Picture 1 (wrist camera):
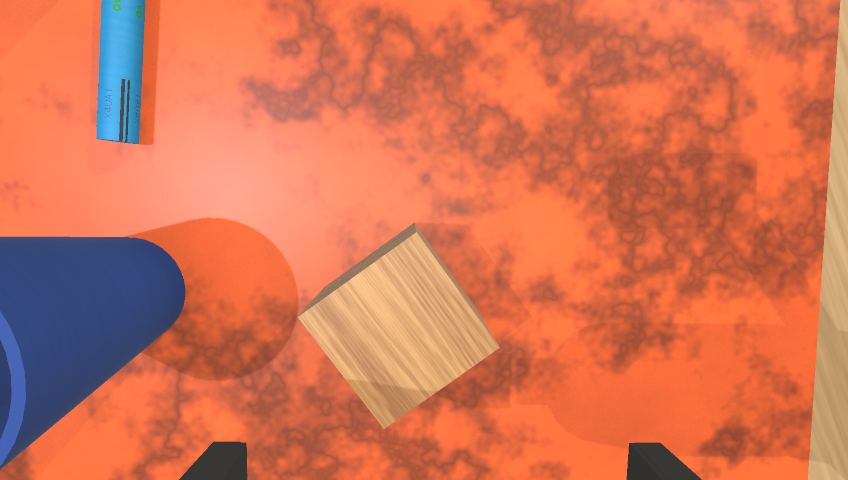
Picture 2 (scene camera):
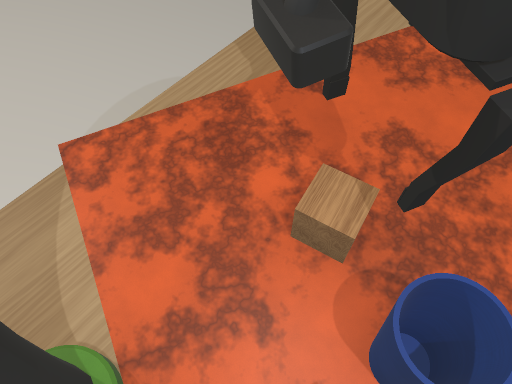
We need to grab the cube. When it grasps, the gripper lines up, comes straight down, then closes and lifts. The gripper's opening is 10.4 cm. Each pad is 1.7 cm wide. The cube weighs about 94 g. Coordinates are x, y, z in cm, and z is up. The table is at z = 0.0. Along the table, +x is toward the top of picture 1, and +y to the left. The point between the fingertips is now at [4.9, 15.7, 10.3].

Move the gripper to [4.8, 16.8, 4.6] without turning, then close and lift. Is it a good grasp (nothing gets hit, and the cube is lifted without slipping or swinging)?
No.
